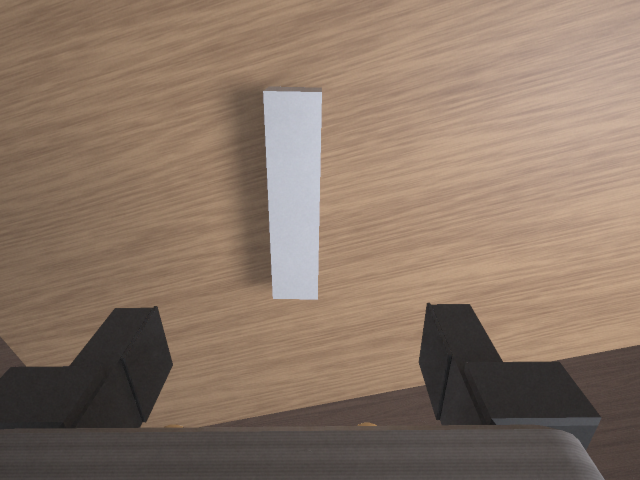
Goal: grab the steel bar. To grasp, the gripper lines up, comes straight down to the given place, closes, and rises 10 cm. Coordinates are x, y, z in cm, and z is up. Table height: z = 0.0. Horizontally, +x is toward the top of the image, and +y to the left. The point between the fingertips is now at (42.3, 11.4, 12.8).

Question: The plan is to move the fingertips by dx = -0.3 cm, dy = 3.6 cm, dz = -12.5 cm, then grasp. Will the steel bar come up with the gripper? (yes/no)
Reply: no

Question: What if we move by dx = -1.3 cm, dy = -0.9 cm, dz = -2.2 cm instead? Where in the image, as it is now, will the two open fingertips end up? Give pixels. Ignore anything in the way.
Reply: (218, 323) and (428, 320)

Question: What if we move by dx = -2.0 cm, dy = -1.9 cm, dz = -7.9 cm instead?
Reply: (264, 261) and (417, 259)
